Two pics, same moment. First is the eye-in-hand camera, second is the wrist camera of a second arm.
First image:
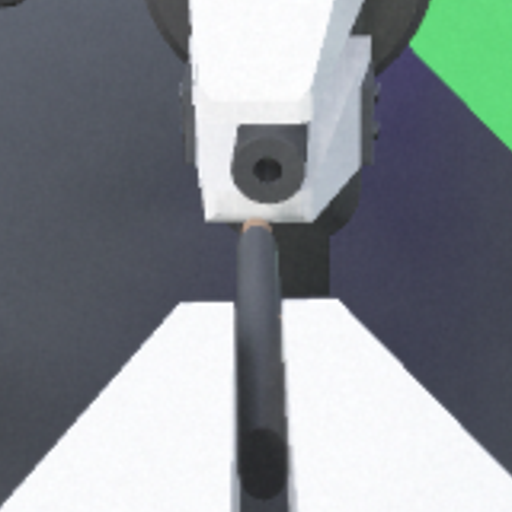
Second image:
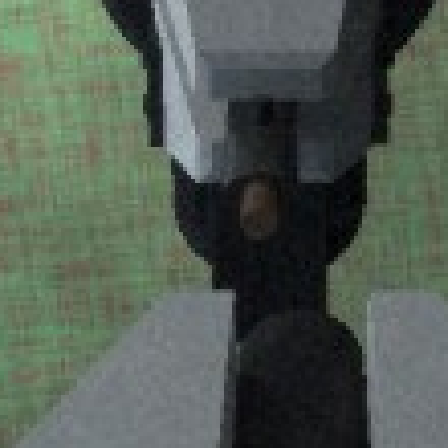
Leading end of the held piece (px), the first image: (256, 229)
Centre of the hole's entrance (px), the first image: (267, 171)
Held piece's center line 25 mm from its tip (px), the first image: (258, 317)
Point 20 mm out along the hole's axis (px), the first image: (260, 226)
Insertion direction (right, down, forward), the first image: [0.05, -0.51, 0.86]
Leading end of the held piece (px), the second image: (260, 223)
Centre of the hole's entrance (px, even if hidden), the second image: (301, 362)
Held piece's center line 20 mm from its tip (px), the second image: (261, 161)
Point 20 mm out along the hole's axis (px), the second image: (301, 264)
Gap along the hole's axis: 30.0 mm
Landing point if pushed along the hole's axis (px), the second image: (253, 364)
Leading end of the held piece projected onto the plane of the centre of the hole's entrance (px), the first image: (268, 144)

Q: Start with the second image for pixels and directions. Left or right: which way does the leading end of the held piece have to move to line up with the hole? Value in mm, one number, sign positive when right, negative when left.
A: 4.4

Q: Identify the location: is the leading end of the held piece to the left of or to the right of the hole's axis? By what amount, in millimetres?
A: Left, 4.4 mm

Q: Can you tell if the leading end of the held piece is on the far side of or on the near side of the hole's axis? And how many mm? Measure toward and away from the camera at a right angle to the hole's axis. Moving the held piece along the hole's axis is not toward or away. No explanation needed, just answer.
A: Far side, 0.3 mm

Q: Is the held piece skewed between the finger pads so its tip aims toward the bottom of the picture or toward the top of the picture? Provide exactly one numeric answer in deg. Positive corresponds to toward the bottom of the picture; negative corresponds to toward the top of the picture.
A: 0.0

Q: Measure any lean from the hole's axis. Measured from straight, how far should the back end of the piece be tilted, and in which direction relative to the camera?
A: 4.2°, toward the camera

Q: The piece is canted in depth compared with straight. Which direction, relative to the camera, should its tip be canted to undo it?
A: Away from the camera

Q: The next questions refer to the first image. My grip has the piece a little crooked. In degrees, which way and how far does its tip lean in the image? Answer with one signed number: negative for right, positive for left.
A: 4.0°

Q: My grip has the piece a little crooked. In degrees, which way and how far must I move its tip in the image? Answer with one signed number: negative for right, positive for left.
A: -4.0°
